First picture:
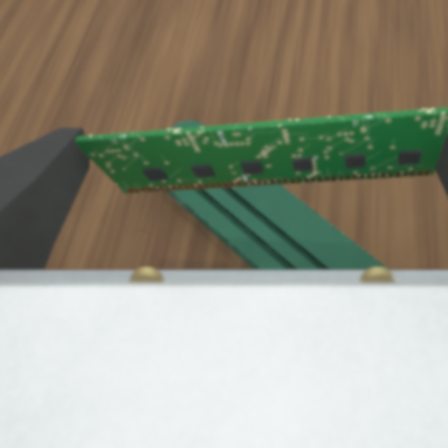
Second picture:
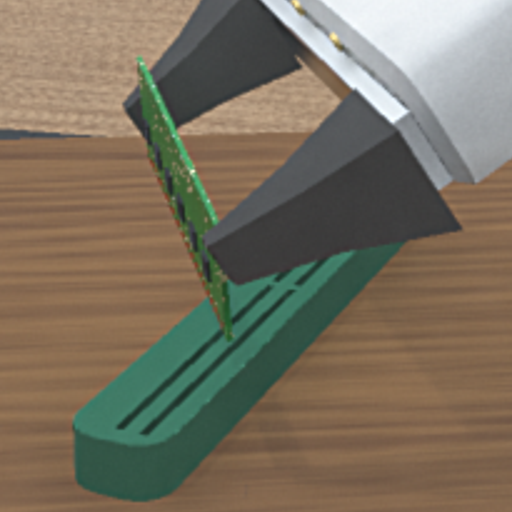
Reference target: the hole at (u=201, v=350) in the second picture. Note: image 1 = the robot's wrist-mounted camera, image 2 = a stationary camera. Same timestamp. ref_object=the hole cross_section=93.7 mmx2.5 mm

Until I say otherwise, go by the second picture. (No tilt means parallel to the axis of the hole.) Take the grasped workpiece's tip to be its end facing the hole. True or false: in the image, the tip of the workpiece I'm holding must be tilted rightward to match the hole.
False

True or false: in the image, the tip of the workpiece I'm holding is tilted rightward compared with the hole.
True

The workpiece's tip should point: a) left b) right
a

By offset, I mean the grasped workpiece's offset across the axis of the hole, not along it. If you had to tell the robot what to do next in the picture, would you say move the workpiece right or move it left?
I'd say move it right.

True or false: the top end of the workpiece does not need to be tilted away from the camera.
False

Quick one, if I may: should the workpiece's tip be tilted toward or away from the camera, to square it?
Toward

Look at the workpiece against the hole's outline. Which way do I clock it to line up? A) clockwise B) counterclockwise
A

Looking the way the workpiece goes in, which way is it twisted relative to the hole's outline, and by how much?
Counterclockwise, 39°

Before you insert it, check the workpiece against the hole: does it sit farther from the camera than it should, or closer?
Farther
